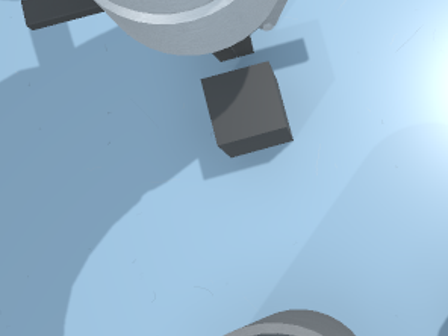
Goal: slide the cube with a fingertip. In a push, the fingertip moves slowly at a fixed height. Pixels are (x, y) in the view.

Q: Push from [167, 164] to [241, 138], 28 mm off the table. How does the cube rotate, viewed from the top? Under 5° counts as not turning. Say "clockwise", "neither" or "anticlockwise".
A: anticlockwise
